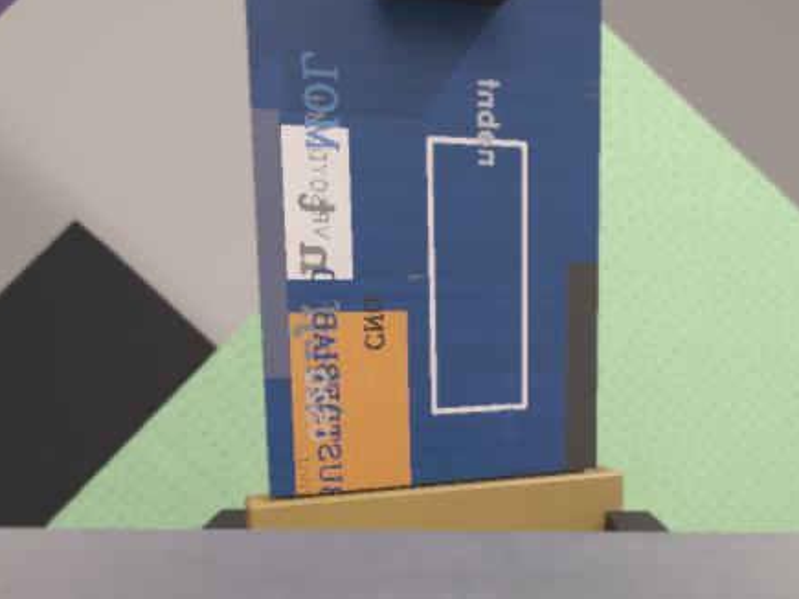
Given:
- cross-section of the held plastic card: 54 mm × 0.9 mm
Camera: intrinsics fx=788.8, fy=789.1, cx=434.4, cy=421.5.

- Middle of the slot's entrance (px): [443, 483]
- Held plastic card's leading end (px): [443, 482]
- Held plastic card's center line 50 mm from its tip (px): [437, 153]
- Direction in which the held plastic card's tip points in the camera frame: [0.02, 0.99, 0.14]
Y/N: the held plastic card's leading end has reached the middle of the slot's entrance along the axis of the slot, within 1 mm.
Yes
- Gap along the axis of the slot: 0.2 mm
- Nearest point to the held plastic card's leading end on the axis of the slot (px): [443, 482]
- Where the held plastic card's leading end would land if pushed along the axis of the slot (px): [443, 483]
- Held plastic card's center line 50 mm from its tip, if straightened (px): [437, 153]
